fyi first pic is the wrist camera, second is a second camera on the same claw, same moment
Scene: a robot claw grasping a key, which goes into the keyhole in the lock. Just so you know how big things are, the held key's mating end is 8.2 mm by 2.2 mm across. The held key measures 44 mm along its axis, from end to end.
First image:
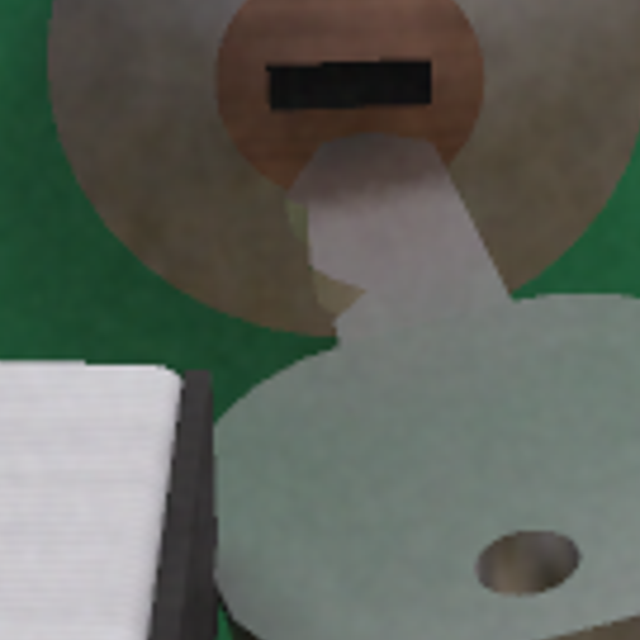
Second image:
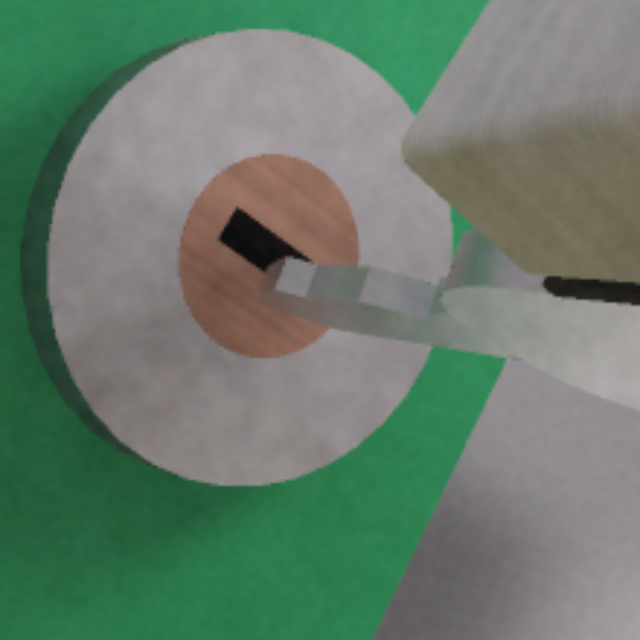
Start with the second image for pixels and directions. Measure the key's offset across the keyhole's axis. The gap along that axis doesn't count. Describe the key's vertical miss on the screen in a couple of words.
Too far down

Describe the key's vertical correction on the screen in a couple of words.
Move it up

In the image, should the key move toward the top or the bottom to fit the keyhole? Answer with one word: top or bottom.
top

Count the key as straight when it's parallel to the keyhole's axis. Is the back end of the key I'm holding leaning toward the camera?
No.

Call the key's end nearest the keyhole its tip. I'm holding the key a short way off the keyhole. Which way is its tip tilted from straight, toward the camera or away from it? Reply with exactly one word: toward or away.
toward

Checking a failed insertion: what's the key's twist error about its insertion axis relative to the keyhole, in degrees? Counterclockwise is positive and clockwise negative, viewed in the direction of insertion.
8°

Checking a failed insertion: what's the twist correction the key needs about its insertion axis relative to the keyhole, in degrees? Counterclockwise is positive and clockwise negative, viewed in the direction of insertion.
-8°

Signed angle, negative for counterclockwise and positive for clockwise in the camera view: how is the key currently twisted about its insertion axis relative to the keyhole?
-8°

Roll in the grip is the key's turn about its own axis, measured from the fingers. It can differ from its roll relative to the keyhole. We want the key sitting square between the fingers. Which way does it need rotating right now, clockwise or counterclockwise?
It needs rotating clockwise, by 12°.

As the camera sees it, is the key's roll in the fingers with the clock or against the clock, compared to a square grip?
against the clock

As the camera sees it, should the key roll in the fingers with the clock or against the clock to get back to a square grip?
with the clock

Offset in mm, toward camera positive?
1.3 mm

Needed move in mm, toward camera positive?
-1.3 mm
